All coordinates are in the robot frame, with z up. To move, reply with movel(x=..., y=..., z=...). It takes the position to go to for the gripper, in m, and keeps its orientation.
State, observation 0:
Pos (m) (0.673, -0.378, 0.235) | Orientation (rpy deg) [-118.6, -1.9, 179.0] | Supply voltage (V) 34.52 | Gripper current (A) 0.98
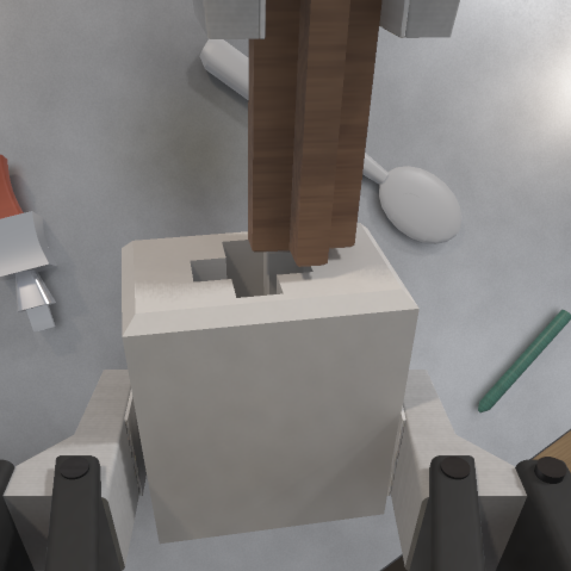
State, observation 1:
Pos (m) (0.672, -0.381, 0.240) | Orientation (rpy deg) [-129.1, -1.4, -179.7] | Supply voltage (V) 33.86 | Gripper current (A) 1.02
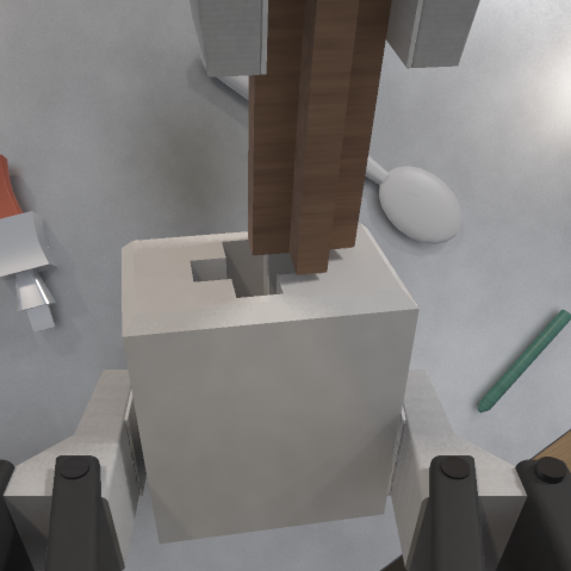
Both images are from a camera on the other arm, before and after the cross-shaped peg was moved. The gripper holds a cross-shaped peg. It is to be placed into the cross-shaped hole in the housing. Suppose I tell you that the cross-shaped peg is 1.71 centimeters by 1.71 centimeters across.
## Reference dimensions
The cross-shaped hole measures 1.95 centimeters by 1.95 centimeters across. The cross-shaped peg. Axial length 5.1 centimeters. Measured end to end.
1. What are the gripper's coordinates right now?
(0.672, -0.381, 0.240)
